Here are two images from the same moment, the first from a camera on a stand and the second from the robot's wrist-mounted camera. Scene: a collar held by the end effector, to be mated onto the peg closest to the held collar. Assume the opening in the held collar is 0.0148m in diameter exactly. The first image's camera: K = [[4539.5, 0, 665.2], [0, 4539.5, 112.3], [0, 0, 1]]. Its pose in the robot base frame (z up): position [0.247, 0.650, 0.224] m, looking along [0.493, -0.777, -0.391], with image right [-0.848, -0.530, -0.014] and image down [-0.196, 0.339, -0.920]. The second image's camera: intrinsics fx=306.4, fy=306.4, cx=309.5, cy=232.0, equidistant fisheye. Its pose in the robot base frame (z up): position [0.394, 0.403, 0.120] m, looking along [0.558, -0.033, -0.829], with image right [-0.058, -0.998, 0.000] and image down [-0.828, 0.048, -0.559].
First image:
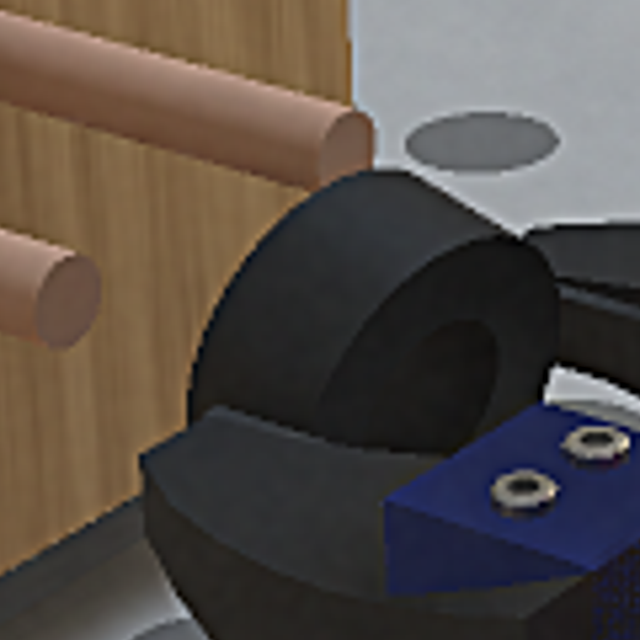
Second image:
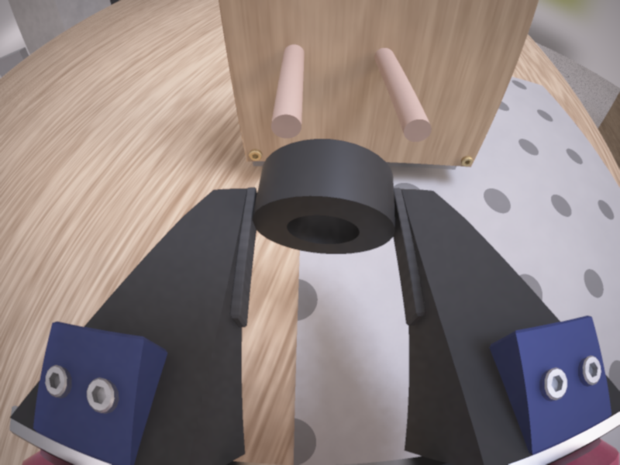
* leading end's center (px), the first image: (319, 333)
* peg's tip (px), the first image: (68, 302)
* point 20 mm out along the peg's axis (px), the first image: (266, 365)
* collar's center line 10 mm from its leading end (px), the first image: (411, 392)
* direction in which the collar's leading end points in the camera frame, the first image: [-0.74, -0.43, 0.51]
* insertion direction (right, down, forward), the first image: [-0.82, -0.22, 0.54]
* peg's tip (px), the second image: (286, 126)
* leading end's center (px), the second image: (327, 180)
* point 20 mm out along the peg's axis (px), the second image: (281, 183)
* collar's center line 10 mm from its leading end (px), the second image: (323, 221)
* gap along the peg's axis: 17.0 mm
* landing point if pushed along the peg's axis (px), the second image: (324, 132)
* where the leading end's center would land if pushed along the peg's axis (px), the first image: (153, 281)
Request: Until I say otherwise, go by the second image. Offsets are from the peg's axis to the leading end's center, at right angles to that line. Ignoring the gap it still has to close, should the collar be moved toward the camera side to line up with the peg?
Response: Yes
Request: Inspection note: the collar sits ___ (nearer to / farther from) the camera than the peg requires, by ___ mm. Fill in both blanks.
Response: Farther from, 1.8 mm
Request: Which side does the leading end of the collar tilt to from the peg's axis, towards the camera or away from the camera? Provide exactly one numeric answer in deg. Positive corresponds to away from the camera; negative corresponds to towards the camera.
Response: -12
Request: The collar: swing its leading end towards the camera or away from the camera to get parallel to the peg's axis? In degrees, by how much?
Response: away, 12 degrees
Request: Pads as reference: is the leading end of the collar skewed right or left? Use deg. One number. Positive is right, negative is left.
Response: 5
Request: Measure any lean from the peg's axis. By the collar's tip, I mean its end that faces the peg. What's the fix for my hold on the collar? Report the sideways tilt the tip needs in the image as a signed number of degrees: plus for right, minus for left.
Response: -5°
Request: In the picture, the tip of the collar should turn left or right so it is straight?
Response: left
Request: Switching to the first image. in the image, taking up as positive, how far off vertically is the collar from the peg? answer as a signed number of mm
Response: +3.5 mm
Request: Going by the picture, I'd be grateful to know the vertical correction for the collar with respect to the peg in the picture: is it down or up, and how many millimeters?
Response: Down, 3.5 mm
